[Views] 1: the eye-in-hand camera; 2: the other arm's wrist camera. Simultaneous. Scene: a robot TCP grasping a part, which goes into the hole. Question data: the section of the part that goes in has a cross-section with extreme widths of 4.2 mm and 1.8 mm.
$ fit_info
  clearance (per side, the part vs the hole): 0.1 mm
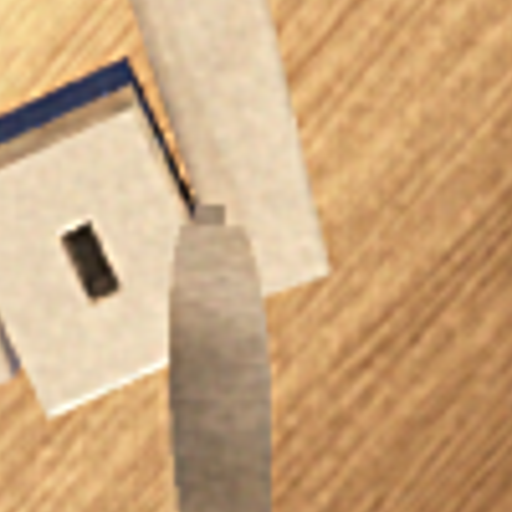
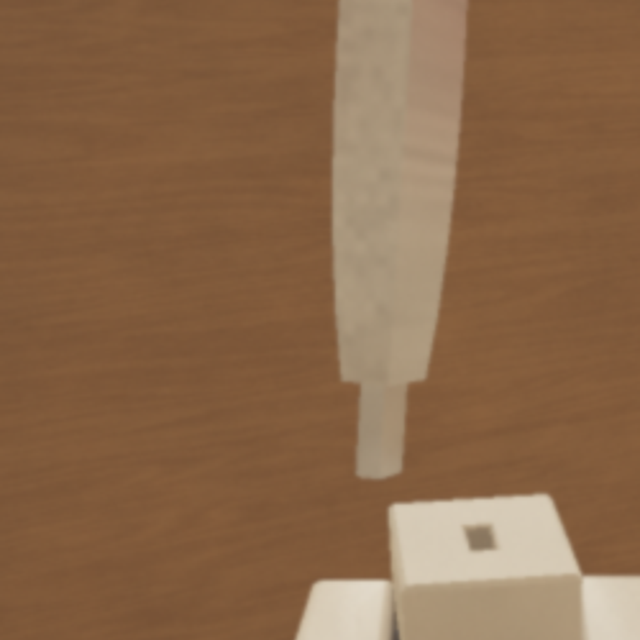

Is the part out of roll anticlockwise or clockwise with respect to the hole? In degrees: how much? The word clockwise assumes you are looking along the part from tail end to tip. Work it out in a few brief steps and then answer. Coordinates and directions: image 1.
Across its tip, its midline runs from (193, 237) to (224, 237)
Matched to the hole, that would run from (194, 243) to (222, 231)
So it's rolled about 25° clockwise
Final answer: Clockwise, 25°
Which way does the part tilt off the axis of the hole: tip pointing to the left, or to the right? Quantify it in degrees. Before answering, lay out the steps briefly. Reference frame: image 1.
Tip at (208, 237)
30 mm back along its center line: (217, 485)
If it were straight, that would be at (236, 343)
The difference has a component of 17.3 px to the left
At about 20.83 px/mm, that's 17.3 / 20.83 = 0.8 mm
Its tail end leans asin(0.8 / 30) = 2° that way, so its tip points to the right
Final answer: Right, 2°
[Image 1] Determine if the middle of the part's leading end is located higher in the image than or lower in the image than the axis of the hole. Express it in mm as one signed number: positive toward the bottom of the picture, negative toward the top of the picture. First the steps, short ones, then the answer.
Tip at (208, 237), hole at (90, 262)
Gap along the axis ≈ 5.1 mm
Pushed straight in, it lands at (204, 223)
Its miss has a component of 38.5 px toward the top of the picture
Scale that way ≈ 17.09 px/mm
Offset = 38.5 / 17.09 = 2.3 mm
Final answer: -2.3
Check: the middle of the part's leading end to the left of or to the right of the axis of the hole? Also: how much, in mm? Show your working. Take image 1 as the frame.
Tip at (208, 237), hole at (90, 262)
Gap along the axis ≈ 5.1 mm
Pushed straight in, it lands at (204, 223)
Its miss has a component of 114.6 px to the right
Scale that way ≈ 17.11 px/mm
Offset = 114.6 / 17.11 = 6.7 mm
Final answer: Right, 6.7 mm
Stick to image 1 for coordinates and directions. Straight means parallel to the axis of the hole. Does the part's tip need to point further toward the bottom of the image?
Yes
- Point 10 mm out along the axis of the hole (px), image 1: (91, 294)
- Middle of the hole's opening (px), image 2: (480, 537)
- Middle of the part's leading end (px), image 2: (379, 474)
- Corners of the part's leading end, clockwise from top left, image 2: (356, 476), (378, 469), (401, 472), (379, 479)
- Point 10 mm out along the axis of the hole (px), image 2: (477, 404)
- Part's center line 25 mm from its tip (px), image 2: (400, 97)
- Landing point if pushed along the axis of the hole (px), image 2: (383, 539)
